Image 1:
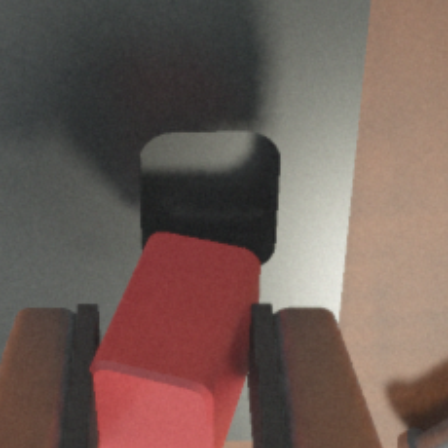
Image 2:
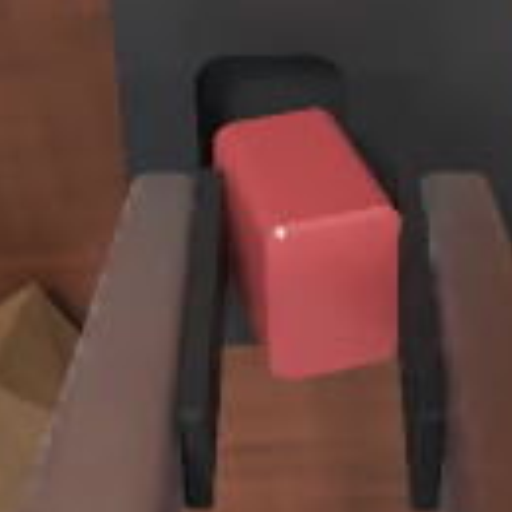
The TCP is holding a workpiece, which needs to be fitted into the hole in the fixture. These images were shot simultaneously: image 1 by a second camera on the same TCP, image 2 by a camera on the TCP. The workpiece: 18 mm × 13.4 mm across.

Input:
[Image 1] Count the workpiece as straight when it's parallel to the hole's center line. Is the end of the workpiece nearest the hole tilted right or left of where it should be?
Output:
right
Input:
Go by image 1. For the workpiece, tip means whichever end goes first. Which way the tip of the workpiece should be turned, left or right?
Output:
It should be turned to the left.
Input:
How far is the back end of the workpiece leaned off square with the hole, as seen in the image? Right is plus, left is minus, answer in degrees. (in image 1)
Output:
-18°
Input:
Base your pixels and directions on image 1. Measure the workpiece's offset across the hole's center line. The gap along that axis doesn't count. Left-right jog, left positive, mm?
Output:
-1.0 mm
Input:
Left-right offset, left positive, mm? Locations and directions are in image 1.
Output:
1.0 mm
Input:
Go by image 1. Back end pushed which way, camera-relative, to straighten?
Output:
Toward the camera.
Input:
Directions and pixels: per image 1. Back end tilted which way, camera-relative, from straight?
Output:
Away from the camera.
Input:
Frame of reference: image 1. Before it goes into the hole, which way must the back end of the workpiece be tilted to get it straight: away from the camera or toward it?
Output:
The back end must be tilted 5° toward the camera.
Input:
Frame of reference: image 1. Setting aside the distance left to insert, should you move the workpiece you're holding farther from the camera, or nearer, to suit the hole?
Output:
Nearer
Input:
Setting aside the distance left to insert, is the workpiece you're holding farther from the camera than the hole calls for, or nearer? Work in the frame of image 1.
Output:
Farther
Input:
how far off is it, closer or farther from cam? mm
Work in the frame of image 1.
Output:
farther, 2.6 mm
